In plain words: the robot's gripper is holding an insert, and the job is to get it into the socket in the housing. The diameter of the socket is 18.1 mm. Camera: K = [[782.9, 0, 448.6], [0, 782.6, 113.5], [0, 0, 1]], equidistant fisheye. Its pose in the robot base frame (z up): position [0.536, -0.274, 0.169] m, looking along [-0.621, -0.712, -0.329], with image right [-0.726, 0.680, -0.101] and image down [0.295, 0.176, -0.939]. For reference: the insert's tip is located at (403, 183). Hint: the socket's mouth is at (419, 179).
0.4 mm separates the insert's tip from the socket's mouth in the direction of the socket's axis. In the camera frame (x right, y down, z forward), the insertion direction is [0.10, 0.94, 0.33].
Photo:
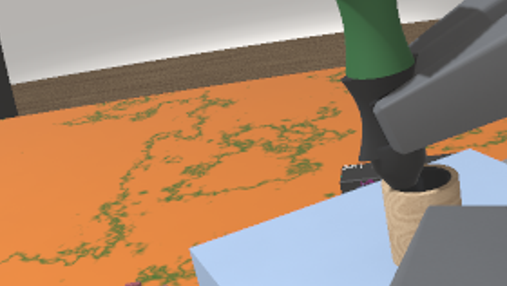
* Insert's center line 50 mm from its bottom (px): (371, 24)
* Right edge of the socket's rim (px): (449, 175)
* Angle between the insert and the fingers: 75.8°
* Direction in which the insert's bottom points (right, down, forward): [0.16, 0.92, 0.36]
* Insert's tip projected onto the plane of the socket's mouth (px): (403, 184)
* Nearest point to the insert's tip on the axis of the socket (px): (419, 177)
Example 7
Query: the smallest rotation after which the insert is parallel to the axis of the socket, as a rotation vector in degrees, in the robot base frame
[-1, -4, 0]
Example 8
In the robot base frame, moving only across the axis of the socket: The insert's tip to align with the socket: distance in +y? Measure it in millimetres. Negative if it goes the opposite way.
+1
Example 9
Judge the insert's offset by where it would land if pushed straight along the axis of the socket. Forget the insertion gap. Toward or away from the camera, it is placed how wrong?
Too much toward the camera
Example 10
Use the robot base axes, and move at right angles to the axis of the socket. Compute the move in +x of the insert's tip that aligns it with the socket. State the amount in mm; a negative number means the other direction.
-6
